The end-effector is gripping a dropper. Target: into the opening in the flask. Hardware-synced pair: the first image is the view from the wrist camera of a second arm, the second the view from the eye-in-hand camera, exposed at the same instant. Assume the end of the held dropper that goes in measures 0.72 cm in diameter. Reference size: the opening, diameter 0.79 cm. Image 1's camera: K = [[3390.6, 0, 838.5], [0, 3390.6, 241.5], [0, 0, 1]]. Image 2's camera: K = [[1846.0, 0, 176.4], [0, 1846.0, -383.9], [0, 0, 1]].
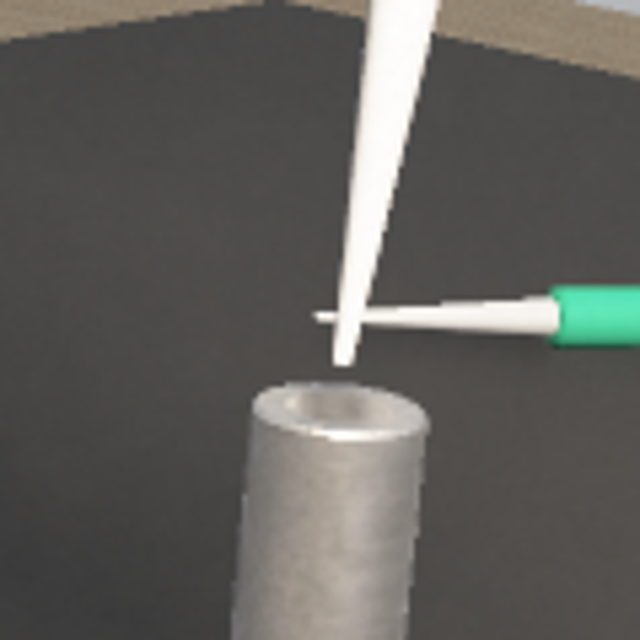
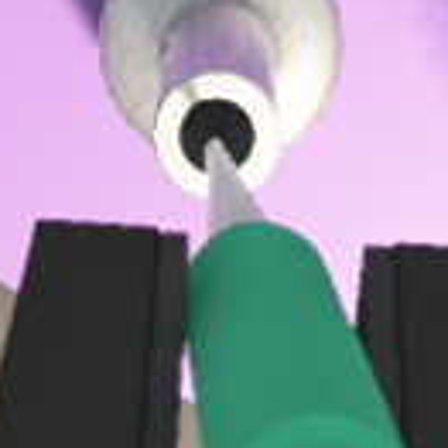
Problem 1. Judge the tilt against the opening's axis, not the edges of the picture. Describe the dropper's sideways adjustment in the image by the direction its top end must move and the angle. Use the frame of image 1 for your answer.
Left, 4°

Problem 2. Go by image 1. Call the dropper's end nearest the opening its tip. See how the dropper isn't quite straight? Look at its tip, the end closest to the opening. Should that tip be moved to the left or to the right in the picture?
Right

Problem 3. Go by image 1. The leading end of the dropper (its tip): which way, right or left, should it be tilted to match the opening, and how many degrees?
Right, 4°

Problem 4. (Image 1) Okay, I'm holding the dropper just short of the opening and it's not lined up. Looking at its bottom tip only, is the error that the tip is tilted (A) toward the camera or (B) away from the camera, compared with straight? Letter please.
B

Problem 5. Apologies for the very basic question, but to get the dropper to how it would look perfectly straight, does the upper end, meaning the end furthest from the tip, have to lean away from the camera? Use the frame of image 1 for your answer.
Yes

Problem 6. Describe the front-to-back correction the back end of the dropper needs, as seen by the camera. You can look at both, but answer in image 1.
Leaning away from the camera
